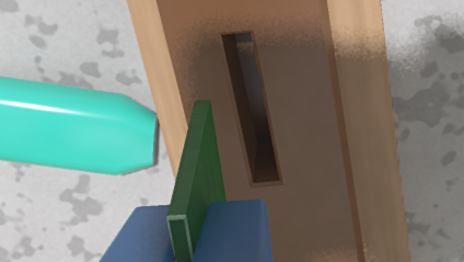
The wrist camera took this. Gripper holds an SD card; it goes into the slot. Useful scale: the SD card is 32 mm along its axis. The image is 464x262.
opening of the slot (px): (251, 113)
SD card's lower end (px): (215, 177)
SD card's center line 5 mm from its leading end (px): (212, 194)
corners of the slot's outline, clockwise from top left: (220, 36), (250, 33), (279, 182), (252, 185)
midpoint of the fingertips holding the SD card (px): (204, 241)
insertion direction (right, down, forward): [-0.09, -0.64, 0.77]
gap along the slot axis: 18.2 mm
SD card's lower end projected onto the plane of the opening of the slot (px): (225, 112)
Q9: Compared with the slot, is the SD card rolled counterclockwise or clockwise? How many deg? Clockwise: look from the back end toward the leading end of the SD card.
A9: clockwise, 3°
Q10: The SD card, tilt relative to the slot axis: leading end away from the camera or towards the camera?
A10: away
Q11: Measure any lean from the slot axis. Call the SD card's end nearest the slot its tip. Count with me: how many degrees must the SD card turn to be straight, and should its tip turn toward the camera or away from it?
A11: 5 degrees, toward the camera.
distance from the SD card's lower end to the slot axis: 4.0 mm
